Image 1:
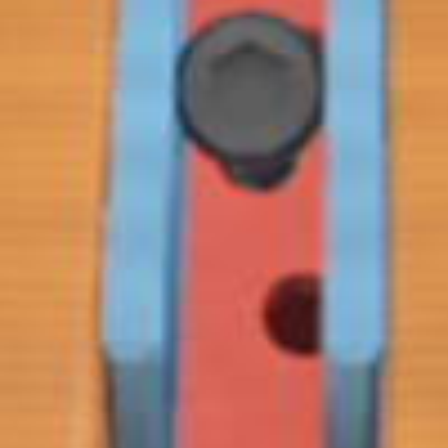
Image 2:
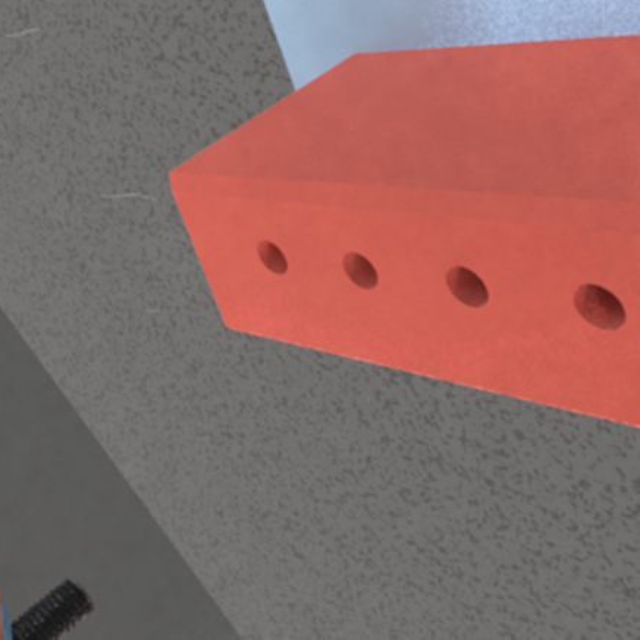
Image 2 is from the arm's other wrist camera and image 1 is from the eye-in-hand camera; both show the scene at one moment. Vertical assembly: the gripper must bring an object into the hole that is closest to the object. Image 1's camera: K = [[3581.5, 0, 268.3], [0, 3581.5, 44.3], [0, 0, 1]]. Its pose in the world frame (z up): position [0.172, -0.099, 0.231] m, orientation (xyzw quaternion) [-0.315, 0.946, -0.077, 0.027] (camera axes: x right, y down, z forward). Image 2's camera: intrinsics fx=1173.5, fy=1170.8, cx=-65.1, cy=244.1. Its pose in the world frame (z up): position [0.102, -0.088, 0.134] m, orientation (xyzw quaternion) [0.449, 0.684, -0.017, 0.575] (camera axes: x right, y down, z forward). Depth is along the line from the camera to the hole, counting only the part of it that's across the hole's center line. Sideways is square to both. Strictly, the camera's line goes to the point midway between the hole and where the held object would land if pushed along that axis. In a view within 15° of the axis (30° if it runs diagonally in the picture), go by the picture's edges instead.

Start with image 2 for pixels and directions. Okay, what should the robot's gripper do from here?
Shift the object 2.6 mm to the near side. Then guide it straight in.
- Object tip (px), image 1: (257, 153)
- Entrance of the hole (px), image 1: (304, 314)
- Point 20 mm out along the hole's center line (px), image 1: (307, 270)
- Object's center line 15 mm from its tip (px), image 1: (250, 95)
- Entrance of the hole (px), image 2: (466, 287)
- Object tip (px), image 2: (80, 593)
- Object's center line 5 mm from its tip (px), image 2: (27, 636)
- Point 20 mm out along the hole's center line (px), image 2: (294, 421)
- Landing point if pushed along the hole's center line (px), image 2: (453, 302)
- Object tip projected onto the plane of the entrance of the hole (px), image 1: (263, 272)

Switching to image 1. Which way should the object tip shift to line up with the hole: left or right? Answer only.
Right
